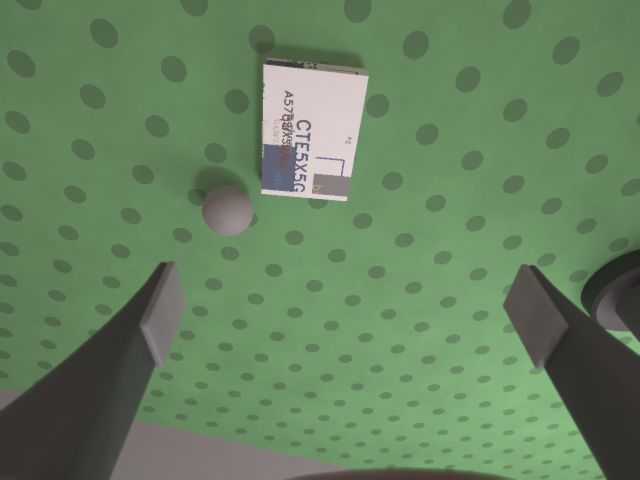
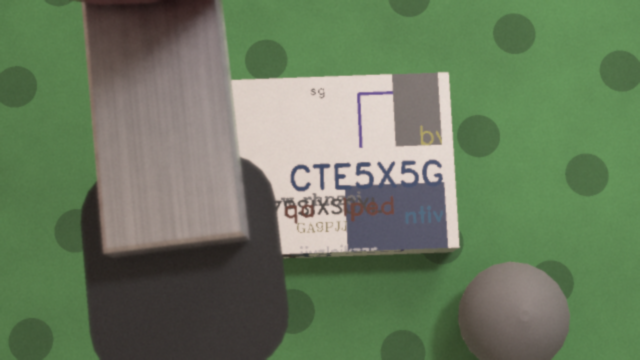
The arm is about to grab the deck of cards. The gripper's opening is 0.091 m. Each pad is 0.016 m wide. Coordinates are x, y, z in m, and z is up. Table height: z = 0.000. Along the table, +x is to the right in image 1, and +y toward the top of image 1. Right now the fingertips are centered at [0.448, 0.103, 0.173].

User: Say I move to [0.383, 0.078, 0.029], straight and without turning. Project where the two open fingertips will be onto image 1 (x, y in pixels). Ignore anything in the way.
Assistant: [148, 148] and [297, 150]

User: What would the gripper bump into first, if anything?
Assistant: Nothing

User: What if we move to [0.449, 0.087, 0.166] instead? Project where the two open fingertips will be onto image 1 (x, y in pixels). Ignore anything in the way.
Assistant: [201, 303] and [490, 305]

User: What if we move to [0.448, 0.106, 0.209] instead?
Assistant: [120, 402] and [587, 403]

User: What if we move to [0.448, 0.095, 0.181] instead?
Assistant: [179, 325] and [513, 327]
